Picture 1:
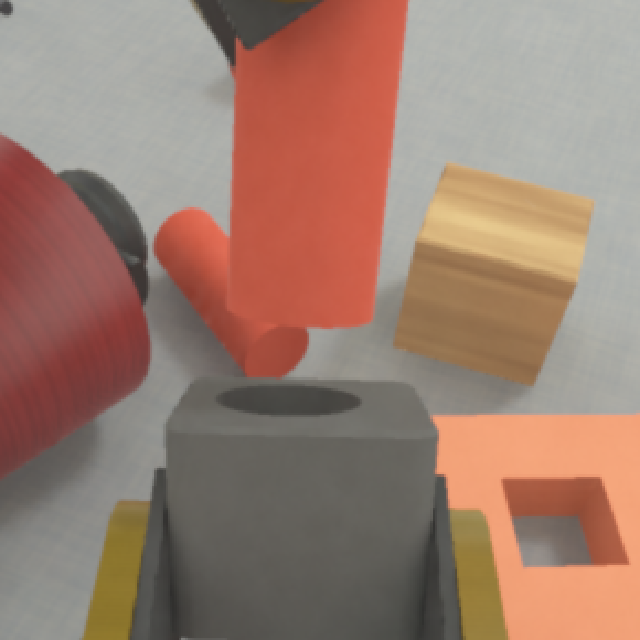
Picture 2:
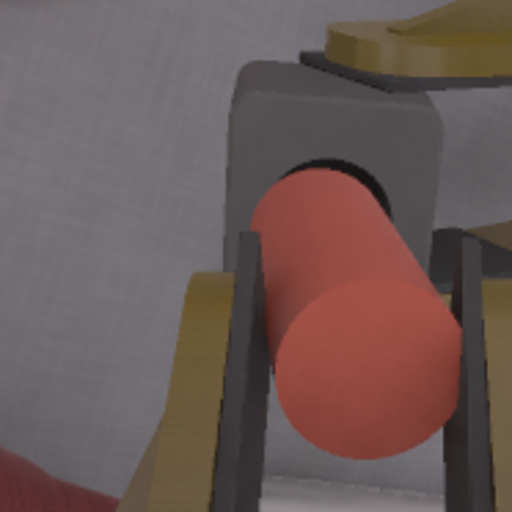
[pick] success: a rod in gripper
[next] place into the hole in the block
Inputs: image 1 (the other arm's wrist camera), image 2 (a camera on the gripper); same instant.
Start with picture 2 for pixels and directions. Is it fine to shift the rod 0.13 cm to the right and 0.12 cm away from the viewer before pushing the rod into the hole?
Not yet. Tilt the rod's tail end 5 degrees to the left and 2 degrees away from the viewer, pivoting on its tip. Then make that move, and guide it straight in.
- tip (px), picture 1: (299, 311)
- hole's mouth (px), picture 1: (288, 399)
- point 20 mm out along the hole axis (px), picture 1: (292, 195)
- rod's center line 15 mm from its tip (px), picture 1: (312, 152)
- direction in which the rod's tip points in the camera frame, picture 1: [-0.08, 0.89, 0.44]
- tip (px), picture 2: (318, 236)
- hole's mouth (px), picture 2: (327, 221)
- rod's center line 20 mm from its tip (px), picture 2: (340, 292)
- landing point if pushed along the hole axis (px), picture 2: (316, 213)
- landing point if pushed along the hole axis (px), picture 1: (298, 396)
